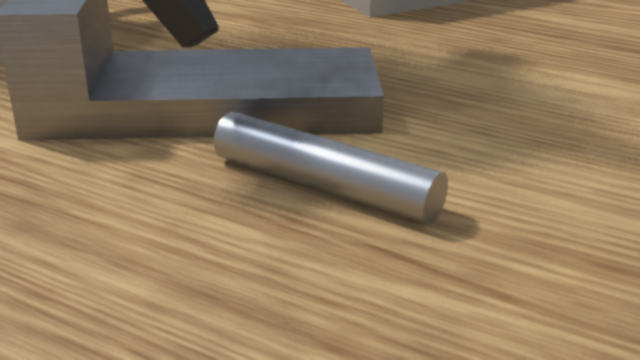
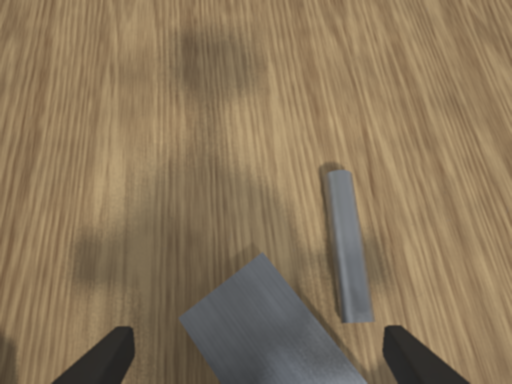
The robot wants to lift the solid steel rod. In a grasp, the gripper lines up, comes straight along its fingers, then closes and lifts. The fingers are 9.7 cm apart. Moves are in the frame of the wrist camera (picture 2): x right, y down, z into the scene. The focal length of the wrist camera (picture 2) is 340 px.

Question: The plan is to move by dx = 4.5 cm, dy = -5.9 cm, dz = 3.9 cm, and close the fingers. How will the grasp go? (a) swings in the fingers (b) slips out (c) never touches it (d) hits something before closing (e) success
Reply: c

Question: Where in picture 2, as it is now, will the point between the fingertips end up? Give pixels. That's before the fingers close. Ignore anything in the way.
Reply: (347, 190)

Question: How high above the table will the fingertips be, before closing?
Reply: 2.8 cm
